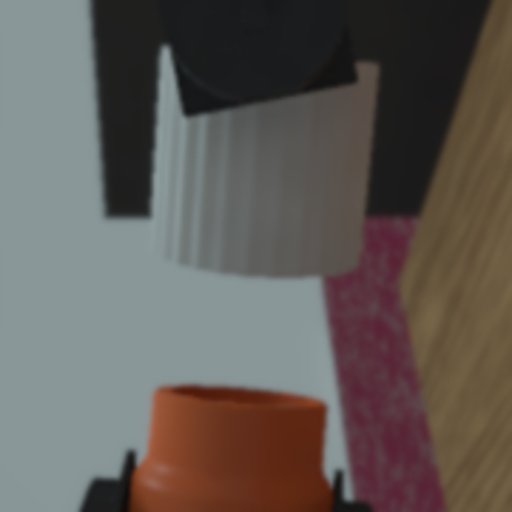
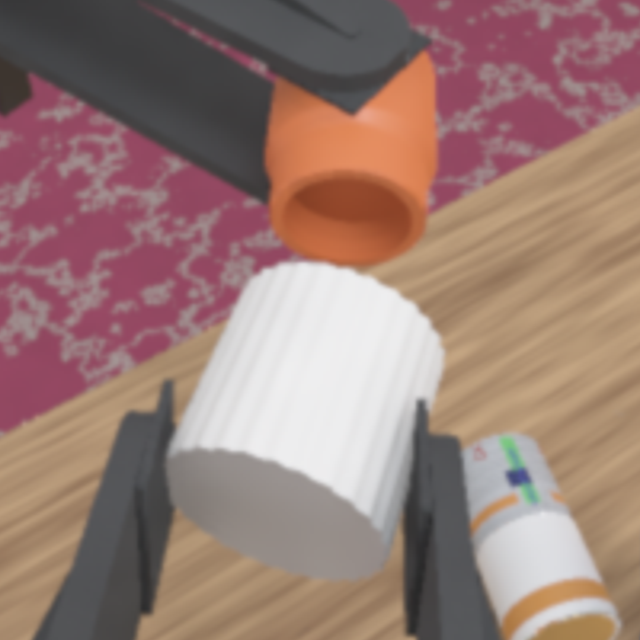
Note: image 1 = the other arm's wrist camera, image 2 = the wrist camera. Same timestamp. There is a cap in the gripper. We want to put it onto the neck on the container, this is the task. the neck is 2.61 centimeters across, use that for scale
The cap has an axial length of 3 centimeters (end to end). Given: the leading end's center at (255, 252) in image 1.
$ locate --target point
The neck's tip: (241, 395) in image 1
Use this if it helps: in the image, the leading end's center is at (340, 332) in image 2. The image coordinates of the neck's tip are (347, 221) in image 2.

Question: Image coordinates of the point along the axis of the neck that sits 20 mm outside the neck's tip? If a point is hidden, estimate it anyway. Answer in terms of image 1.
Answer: (253, 261)
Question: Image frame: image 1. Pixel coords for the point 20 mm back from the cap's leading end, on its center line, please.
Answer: (265, 121)
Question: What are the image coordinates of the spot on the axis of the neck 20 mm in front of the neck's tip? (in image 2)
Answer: (341, 324)
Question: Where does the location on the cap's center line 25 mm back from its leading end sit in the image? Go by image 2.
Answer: (283, 484)
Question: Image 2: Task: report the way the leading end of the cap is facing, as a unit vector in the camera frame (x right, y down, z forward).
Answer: [0.32, -0.65, 0.69]
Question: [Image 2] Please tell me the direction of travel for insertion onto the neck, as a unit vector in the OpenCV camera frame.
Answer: [0.07, -0.70, 0.71]
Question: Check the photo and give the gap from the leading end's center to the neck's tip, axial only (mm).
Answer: 21.3 mm
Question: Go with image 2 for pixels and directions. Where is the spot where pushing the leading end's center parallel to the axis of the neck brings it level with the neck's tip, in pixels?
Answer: (347, 221)
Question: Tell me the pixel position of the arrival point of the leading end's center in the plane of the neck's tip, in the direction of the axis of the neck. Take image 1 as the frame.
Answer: (242, 395)
